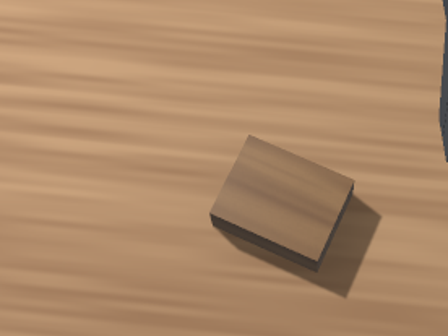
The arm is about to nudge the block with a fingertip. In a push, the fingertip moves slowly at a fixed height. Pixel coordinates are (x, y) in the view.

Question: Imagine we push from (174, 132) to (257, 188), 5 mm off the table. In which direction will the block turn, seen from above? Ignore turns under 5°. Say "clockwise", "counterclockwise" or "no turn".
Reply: no turn
